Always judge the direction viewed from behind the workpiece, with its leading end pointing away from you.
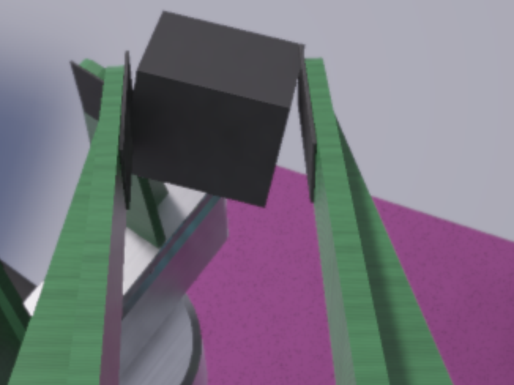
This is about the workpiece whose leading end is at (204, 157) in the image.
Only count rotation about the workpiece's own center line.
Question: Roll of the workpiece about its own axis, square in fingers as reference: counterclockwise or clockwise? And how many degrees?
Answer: Clockwise, 13°

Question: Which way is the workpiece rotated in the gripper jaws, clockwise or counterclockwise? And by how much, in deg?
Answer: Clockwise, 13°
